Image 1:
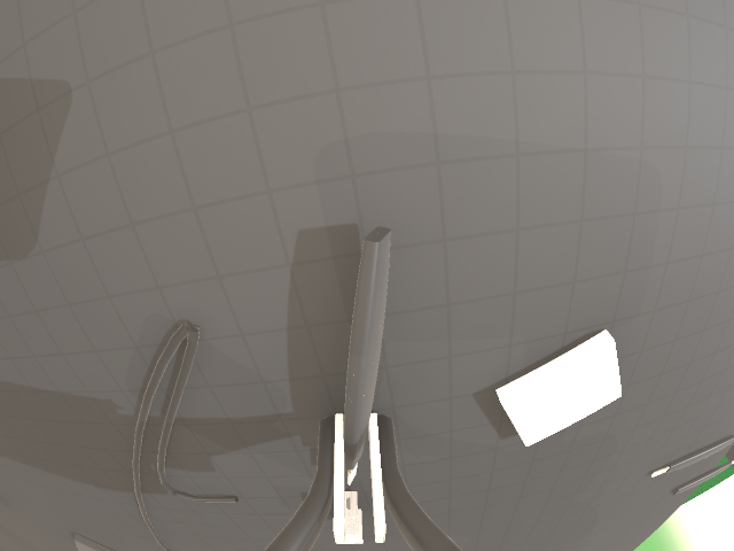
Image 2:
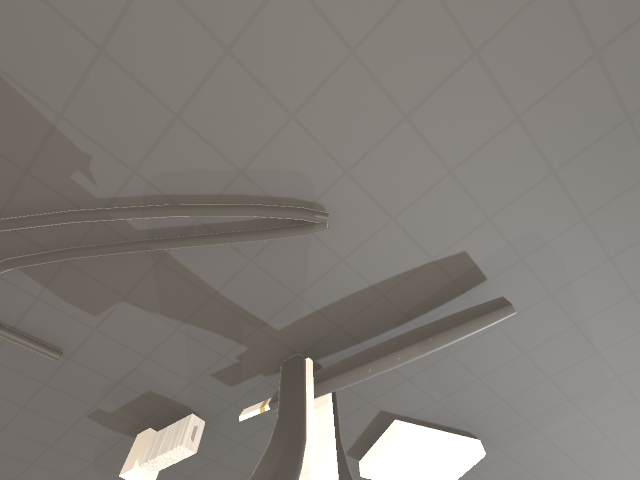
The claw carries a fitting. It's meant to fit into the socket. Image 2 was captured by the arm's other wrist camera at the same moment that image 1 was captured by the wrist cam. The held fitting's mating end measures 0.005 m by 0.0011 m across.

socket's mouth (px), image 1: [348, 503]
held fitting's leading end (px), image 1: [351, 479]
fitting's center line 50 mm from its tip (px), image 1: [363, 365]
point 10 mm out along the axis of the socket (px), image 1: [347, 490]
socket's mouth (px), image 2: [194, 432]
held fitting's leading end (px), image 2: [242, 414]
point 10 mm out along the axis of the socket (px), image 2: [217, 421]
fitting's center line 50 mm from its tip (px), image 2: [393, 352]
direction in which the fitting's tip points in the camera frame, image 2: [-0.86, 0.46, 0.24]
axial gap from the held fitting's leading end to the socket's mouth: 19.1 mm
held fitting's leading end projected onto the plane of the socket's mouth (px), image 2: [196, 437]
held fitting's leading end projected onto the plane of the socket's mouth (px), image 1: [352, 504]
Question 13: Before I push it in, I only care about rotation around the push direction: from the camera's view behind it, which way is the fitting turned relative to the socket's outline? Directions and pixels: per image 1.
Clockwise
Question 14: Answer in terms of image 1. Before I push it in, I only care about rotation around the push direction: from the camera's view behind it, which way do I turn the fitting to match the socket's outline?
Counterclockwise
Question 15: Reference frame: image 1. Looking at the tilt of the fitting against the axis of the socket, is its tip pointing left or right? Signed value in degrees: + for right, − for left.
-5
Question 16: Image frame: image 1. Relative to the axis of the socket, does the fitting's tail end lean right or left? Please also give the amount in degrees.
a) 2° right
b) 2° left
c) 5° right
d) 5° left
c
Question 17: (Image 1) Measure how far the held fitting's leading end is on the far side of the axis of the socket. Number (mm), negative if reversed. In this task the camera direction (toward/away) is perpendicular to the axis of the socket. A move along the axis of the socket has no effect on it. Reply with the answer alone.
-0.7
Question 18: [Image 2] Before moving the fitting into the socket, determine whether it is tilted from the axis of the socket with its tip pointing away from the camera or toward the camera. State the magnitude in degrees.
toward, 3°
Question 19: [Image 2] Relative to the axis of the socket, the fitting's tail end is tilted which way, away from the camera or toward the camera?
away
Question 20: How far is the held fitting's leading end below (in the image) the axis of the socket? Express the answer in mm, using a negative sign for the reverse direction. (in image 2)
+1.5
